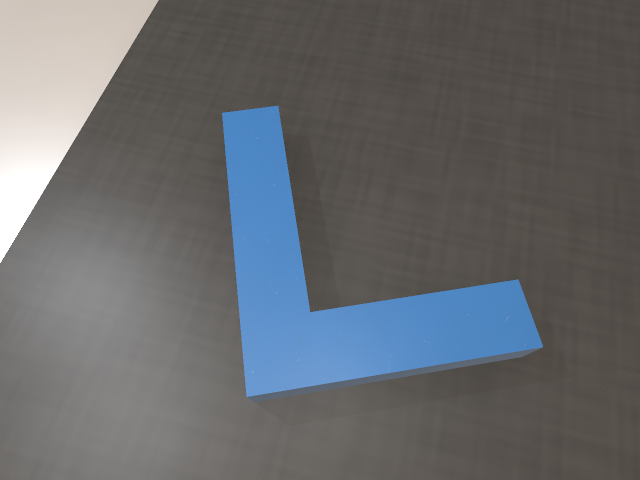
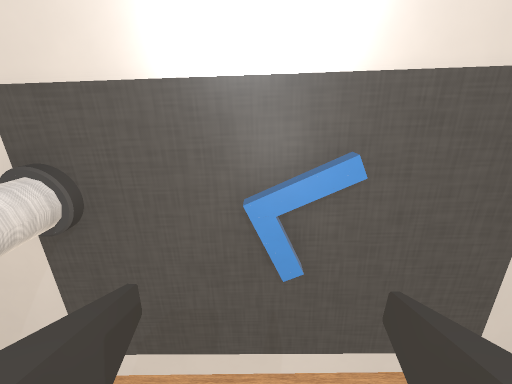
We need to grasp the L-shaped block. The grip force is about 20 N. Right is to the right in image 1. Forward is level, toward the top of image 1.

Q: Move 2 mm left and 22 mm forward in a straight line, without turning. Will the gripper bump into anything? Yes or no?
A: No
